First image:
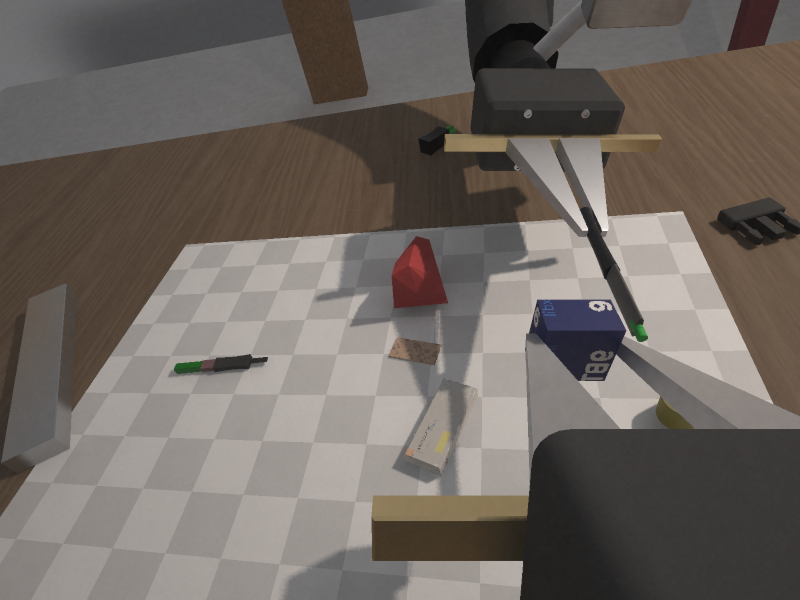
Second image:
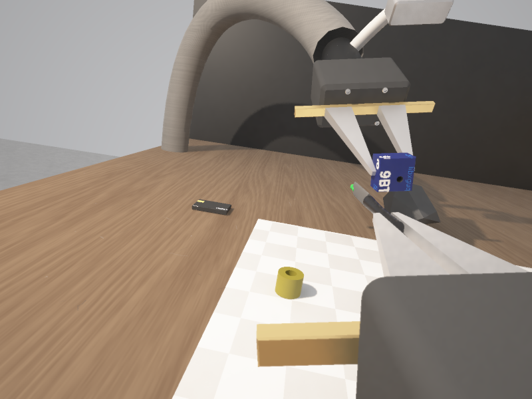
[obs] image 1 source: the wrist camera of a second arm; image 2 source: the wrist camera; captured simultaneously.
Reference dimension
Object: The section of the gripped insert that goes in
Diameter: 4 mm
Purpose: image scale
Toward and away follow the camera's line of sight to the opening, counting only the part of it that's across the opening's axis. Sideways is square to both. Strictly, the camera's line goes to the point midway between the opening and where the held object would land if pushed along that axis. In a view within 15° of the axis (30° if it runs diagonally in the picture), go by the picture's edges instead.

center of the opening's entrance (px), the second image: (399, 179)
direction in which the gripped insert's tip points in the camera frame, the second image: [0.00, -0.29, 0.96]
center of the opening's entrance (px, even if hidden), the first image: (555, 331)
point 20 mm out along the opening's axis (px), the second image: (411, 187)
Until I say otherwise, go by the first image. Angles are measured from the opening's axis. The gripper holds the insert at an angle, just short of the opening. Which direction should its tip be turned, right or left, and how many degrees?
Right, 2 degrees
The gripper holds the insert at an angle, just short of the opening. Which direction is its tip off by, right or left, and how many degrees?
Left, 2 degrees
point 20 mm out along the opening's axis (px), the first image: (543, 296)
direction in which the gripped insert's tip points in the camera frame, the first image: [-0.01, 0.70, -0.71]
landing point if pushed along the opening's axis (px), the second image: (352, 186)
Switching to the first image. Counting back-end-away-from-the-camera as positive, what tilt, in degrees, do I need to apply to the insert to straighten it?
3 degrees
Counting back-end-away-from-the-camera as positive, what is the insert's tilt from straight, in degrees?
-3 degrees
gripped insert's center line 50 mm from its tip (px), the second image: (375, 208)
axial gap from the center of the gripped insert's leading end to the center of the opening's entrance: 0.3 mm
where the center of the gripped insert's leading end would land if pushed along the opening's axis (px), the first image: (642, 339)
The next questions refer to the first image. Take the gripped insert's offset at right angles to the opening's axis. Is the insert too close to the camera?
No.
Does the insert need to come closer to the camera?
Yes.
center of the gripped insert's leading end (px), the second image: (352, 186)
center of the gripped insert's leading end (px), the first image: (642, 338)
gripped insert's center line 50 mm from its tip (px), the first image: (603, 255)
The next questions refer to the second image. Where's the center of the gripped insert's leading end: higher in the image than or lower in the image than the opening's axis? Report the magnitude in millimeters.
lower, 5.6 mm
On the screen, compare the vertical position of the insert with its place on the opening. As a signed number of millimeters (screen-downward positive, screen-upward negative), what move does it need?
-5.6 mm
